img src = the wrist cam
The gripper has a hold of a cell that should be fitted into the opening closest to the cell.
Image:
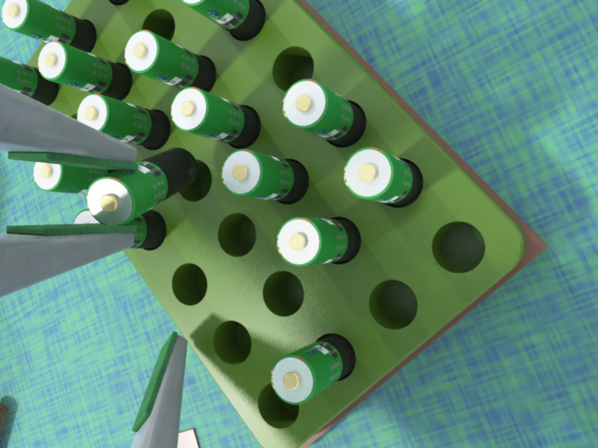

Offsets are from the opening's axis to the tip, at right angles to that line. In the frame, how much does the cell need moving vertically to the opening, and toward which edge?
4 mm, toward the bottom edge
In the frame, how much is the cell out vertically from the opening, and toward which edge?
4 mm, toward the top edge
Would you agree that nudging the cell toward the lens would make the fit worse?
Yes
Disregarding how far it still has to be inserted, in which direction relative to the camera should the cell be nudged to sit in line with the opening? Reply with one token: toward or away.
away
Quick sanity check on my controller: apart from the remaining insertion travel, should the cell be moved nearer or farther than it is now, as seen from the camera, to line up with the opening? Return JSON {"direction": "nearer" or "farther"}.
{"direction": "farther"}
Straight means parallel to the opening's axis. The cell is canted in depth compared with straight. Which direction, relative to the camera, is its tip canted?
Away from the camera
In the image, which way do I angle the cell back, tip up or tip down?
Tip down
